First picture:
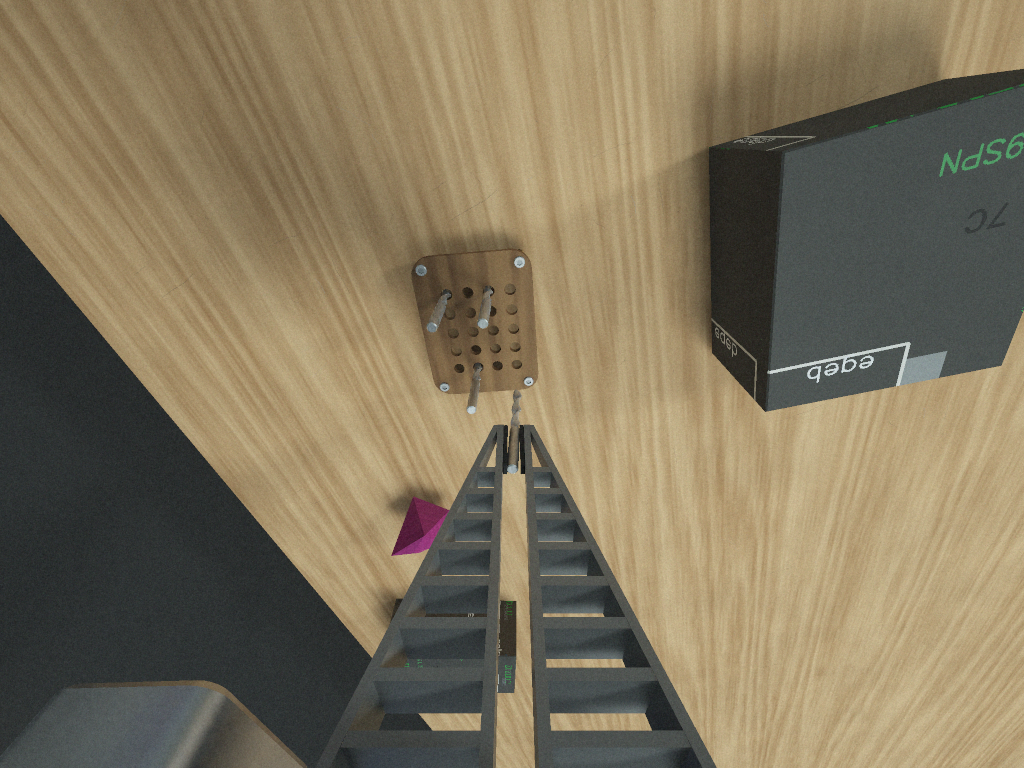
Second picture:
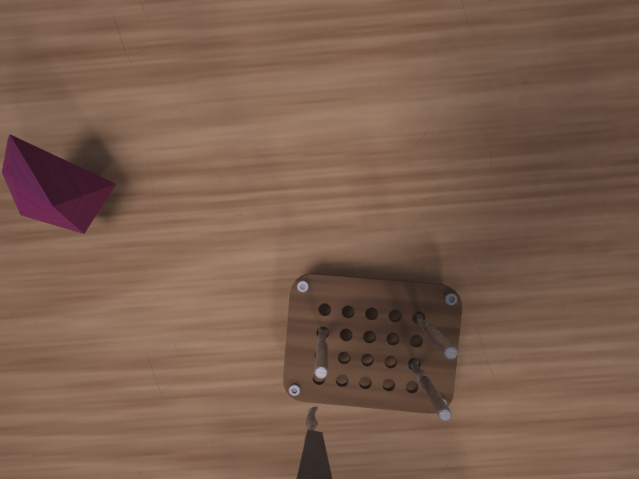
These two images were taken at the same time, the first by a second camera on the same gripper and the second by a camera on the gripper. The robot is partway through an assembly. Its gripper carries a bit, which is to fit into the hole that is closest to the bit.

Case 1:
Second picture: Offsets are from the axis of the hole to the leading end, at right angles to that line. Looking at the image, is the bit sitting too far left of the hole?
Yes

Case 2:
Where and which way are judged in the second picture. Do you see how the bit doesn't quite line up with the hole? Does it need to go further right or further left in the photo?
It needs to go further right.
